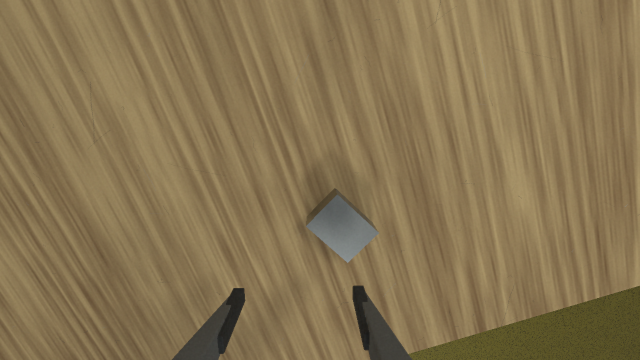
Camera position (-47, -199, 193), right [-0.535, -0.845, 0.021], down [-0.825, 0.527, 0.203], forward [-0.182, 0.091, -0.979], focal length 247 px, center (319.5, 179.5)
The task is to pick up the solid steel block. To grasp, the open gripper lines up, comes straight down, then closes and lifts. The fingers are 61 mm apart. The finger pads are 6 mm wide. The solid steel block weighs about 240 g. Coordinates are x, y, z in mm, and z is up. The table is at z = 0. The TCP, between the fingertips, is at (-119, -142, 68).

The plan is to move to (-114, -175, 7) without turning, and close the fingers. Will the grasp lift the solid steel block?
Yes.

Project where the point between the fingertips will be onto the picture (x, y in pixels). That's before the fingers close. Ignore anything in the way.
(335, 217)

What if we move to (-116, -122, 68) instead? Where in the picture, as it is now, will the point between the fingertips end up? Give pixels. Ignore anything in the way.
(266, 305)

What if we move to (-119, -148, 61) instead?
(308, 280)

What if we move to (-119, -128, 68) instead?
(278, 305)

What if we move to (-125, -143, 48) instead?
(308, 278)
